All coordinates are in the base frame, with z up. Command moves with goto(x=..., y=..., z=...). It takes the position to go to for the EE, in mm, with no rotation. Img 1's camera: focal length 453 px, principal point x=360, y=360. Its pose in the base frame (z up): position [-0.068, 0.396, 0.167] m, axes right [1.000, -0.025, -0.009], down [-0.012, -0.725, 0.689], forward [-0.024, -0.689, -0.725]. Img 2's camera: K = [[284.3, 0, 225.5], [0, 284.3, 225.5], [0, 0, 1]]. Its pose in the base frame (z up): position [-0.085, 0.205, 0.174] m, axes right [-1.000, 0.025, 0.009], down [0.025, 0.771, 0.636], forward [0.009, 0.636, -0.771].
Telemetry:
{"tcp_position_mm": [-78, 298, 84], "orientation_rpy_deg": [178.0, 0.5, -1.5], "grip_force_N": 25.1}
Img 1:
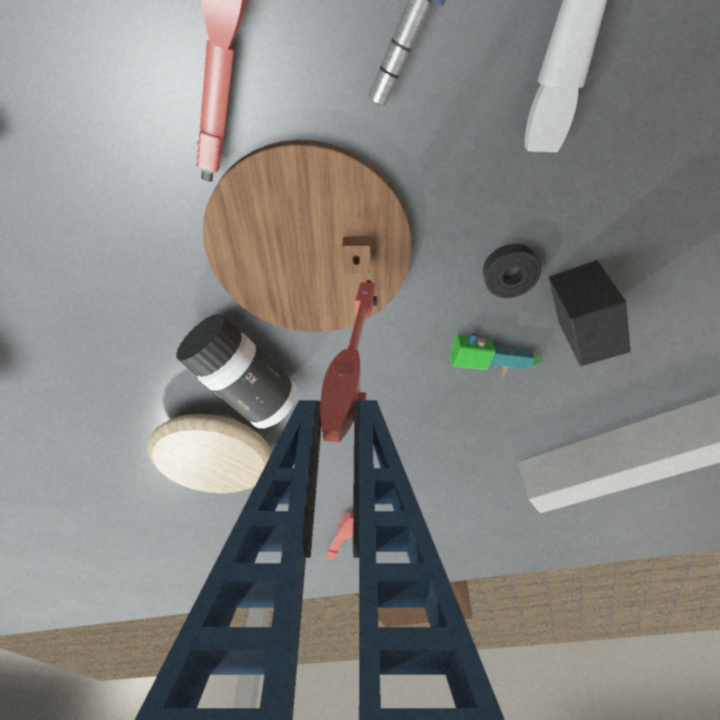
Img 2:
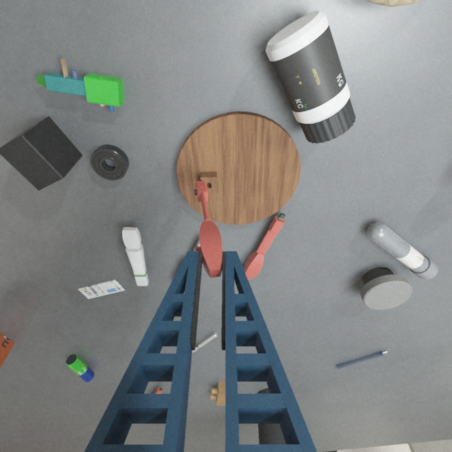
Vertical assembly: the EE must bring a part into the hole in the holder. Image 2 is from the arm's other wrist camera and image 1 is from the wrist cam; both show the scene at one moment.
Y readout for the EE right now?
298 mm
